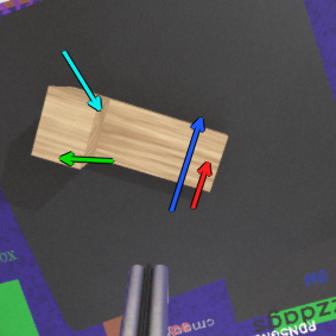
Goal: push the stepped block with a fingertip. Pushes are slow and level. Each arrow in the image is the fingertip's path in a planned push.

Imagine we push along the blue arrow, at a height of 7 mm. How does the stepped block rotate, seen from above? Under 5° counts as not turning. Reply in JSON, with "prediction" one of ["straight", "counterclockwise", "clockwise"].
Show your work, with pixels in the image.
The push goes from (171, 210) to (200, 119).
In the image, it goes mostly up.
The center of mass is at (114, 133).
The push's line passes right of the center of mass.
Pushing up, right of the center of mass, turns it counterclockwise.
Answer: {"prediction": "counterclockwise"}
